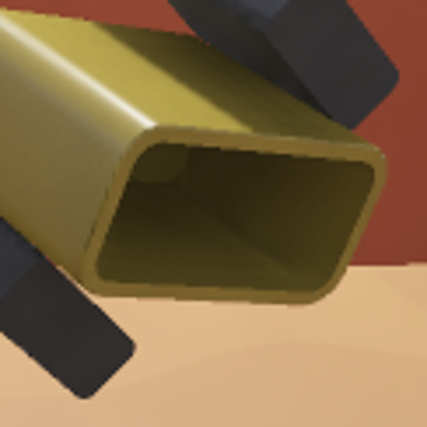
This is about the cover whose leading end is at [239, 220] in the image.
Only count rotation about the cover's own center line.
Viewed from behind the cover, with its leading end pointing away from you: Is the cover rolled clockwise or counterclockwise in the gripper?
Clockwise
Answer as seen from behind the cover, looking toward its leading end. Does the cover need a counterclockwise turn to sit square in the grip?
Yes
